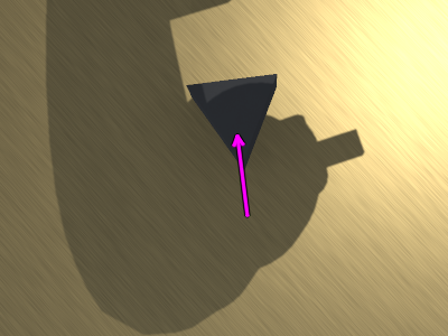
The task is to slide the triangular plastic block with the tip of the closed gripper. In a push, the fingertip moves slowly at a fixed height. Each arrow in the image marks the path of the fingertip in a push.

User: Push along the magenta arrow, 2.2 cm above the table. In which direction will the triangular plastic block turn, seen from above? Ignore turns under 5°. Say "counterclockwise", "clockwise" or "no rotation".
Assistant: no rotation

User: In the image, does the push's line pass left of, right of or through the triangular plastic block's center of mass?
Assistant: Through it

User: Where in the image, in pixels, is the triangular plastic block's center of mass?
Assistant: [236, 113]

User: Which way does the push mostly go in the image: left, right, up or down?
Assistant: up

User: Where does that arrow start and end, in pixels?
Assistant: From [247, 215] to [237, 136]
